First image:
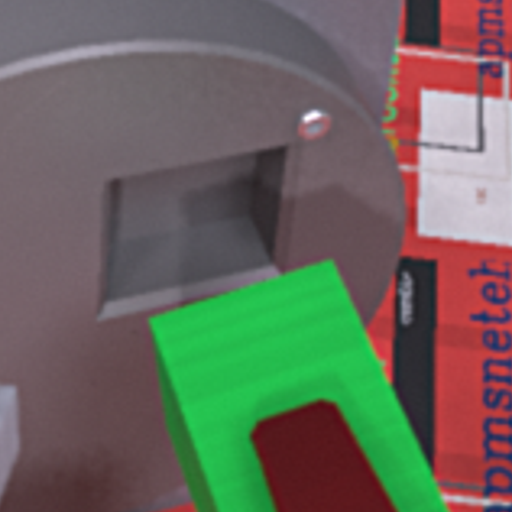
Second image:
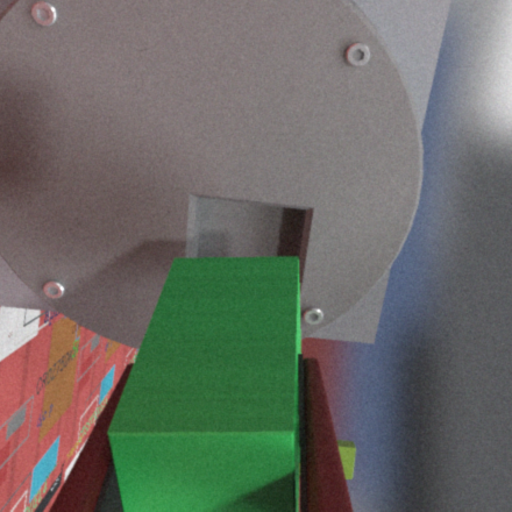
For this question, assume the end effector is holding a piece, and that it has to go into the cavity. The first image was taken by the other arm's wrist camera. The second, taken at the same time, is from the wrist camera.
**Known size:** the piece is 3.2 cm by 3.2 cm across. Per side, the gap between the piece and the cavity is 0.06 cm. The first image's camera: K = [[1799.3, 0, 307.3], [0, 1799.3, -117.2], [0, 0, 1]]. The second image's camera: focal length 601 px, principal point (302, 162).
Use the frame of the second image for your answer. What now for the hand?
Roll the piece 9° clockwise, as seen from its back end. Then slide it straight in.

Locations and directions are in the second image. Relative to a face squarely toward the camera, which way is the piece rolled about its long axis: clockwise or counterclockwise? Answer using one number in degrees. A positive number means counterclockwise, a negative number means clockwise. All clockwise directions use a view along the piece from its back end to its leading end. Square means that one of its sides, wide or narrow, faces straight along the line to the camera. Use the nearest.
11
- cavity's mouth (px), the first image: (198, 232)
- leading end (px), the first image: (246, 343)
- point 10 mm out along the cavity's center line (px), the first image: (215, 273)
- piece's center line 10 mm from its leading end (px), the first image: (265, 390)
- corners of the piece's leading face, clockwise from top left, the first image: (151, 317), (328, 260), (333, 367), (167, 423)
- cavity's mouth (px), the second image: (246, 254)
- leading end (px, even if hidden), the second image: (240, 307)
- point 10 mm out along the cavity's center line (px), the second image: (243, 272)
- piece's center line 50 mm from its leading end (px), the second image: (212, 467)
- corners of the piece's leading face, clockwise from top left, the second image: (176, 258), (297, 256), (299, 353), (187, 354)
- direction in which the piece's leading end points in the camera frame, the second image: [0.01, -0.39, 0.92]
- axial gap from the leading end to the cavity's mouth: 2.7 cm
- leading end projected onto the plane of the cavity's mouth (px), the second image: (247, 254)
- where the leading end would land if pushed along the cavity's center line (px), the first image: (199, 230)
